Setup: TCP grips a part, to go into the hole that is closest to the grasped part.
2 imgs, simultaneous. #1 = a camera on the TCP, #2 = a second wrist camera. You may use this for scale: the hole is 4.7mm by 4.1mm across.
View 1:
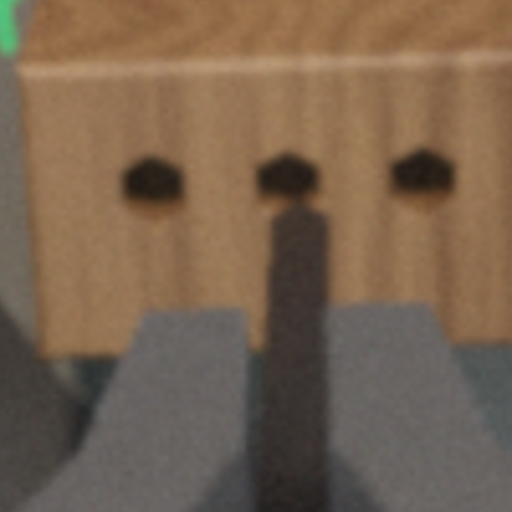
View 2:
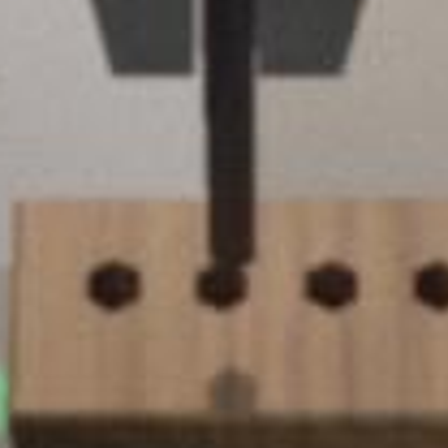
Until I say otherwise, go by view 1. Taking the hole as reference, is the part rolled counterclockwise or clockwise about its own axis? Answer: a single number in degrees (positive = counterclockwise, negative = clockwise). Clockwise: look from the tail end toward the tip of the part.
0
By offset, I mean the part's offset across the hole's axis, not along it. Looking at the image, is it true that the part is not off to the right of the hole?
No
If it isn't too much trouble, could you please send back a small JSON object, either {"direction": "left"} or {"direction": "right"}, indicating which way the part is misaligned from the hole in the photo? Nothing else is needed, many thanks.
{"direction": "right"}
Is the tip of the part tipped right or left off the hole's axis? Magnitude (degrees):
0°
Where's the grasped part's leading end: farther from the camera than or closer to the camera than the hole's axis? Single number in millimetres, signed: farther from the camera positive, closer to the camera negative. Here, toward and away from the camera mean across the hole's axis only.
0.6
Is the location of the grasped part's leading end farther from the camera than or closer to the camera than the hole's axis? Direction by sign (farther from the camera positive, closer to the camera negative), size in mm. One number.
0.6
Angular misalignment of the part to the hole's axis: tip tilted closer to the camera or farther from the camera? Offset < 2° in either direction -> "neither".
neither
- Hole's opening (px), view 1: (287, 187)
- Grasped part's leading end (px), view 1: (300, 231)
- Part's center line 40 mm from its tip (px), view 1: (294, 501)
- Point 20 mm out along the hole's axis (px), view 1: (285, 300)
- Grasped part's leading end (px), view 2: (232, 250)
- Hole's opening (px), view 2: (222, 285)
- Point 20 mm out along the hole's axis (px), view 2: (220, 149)
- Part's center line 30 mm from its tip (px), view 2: (229, 21)
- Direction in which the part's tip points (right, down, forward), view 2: [0.00, 0.37, 0.93]
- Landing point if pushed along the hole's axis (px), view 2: (232, 293)
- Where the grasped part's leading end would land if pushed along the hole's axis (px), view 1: (300, 196)
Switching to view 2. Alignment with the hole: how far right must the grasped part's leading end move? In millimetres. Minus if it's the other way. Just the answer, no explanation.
-0.8
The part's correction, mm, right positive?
-0.8 mm
